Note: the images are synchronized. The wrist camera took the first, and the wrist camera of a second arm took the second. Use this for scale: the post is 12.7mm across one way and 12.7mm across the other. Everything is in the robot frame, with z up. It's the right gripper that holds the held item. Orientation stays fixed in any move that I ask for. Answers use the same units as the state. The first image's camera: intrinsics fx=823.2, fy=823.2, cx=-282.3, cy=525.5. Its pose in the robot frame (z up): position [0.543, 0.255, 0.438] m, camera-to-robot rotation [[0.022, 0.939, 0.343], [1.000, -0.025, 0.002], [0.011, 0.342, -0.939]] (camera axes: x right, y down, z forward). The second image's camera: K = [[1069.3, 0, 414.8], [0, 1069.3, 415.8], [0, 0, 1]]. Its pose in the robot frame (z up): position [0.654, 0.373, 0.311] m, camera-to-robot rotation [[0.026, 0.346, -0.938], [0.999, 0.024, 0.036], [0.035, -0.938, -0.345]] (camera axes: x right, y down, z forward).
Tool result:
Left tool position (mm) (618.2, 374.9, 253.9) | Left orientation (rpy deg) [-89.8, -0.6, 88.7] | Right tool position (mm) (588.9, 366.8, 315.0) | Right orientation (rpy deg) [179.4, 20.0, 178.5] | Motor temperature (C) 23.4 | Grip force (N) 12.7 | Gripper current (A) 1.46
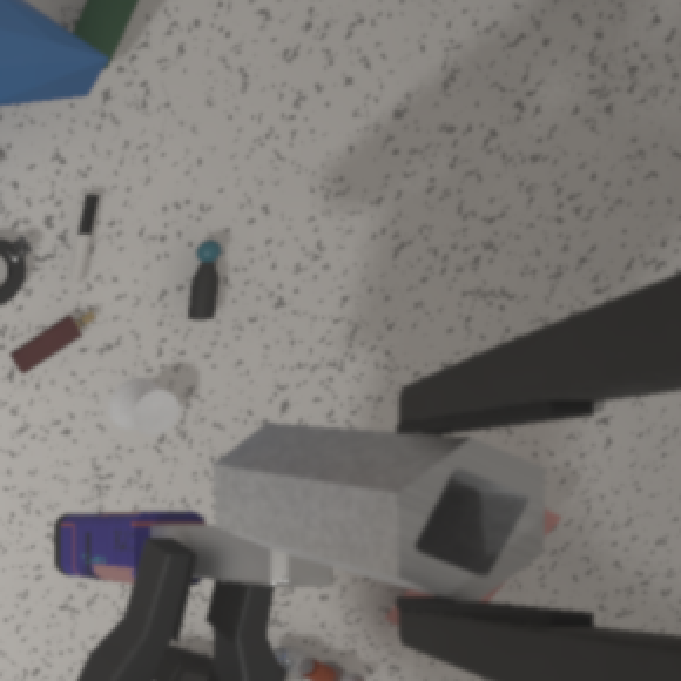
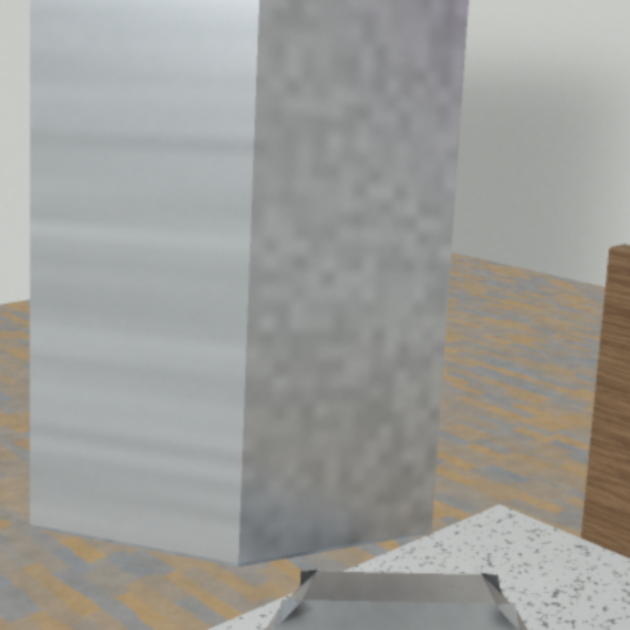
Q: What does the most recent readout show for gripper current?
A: 1.46 A
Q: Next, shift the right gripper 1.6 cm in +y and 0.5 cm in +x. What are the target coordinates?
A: (593.9, 382.8, 315.0)
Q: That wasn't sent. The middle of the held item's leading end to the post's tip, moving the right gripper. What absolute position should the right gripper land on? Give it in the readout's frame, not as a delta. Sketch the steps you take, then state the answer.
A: Now at (588.9, 366.8, 315.0)
Move by (14.1, 9.8, 2.2)
x: 588.9 + 14.1 = 603.0
y: 366.8 + 9.8 = 376.6
z: 315.0 + 2.2 = 317.2
Answer: (603.0, 376.6, 317.2)
